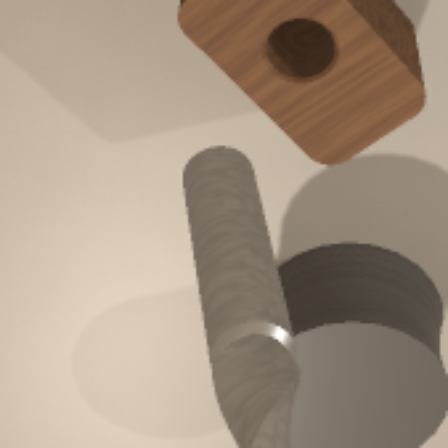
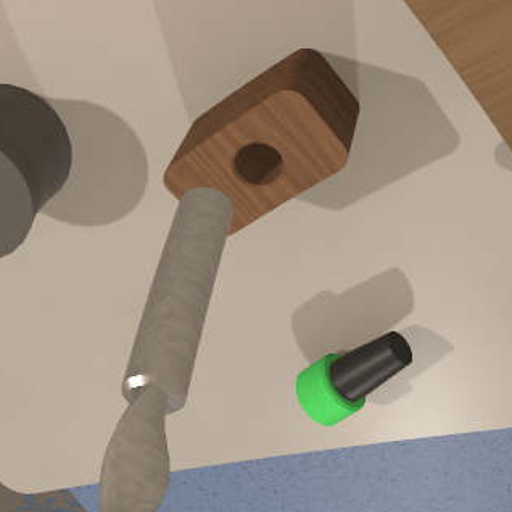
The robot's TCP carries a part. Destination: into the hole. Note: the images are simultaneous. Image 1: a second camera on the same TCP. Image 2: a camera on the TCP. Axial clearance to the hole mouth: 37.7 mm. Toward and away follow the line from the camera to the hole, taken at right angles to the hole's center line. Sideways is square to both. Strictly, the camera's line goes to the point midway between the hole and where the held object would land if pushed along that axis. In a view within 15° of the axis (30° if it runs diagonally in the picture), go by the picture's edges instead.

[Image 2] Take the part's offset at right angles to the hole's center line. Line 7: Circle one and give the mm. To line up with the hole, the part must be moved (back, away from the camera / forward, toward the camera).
Back, away from the camera, 11 mm

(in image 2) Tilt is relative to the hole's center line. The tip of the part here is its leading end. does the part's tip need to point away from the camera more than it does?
yes

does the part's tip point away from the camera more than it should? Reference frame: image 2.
no

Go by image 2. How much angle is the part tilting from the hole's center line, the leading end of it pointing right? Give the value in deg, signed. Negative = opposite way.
-4

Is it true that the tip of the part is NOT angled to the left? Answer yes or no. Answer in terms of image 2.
no
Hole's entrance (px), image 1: (300, 50)
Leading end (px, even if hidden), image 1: (217, 173)
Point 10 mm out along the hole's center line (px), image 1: (300, 75)
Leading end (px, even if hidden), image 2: (207, 204)
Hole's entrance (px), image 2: (258, 165)
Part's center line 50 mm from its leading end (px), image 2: (148, 415)
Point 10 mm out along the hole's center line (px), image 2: (249, 186)
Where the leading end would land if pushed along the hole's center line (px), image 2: (247, 119)
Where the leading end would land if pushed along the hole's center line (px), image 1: (228, 64)

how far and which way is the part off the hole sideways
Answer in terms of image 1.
13 mm left

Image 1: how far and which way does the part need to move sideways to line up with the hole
13 mm right

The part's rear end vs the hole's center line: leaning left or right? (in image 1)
Right

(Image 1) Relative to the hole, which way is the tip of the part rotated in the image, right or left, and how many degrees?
Left, 8 degrees
